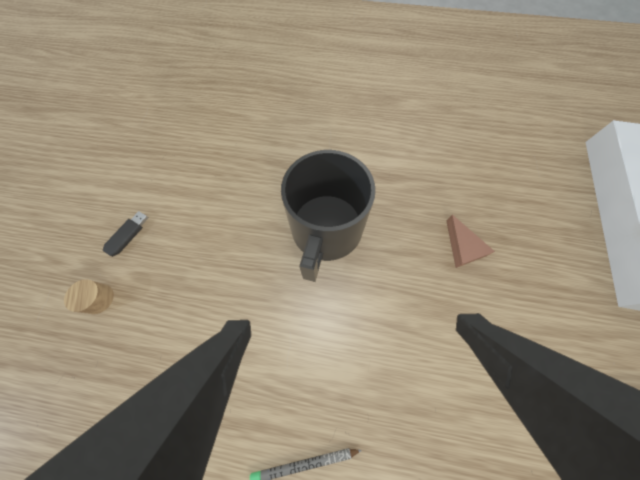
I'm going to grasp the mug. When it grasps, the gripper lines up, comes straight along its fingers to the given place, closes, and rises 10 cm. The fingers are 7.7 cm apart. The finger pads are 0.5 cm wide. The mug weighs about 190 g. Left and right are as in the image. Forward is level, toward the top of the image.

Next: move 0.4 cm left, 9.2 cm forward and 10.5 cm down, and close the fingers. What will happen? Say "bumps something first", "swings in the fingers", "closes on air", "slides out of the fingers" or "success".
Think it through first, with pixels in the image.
Open fingertips: [286, 224] and [375, 221]
Their height above the table: 5.4 cm
Way in: clear.
The fingers overlap it by 2.8 cm from their tips.
Width at the pads: 6.5 cm
Once gripped, the pads press on it about 30° from head-on.
Weight: about 190 g
Center of mass: [325, 218]
The pads can hold that.
Answer: success
